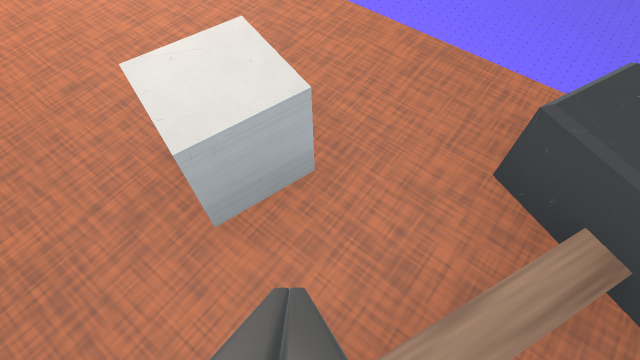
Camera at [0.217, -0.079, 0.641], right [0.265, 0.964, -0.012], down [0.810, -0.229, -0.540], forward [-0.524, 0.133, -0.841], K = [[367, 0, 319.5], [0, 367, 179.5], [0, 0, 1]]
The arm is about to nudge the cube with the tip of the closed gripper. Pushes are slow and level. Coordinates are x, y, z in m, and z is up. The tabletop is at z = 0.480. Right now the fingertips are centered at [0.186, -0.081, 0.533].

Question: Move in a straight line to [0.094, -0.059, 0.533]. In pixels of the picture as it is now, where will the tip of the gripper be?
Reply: [291, 75]

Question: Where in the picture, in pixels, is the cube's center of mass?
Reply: [228, 123]

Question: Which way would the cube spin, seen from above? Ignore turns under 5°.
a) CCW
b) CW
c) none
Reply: a

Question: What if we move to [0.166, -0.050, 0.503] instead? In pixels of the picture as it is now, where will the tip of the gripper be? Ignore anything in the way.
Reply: [361, 248]

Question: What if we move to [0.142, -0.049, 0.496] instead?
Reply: [342, 204]

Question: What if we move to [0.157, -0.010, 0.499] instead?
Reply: [439, 210]

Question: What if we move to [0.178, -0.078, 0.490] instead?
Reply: [300, 303]

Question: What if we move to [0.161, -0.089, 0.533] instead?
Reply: [248, 228]
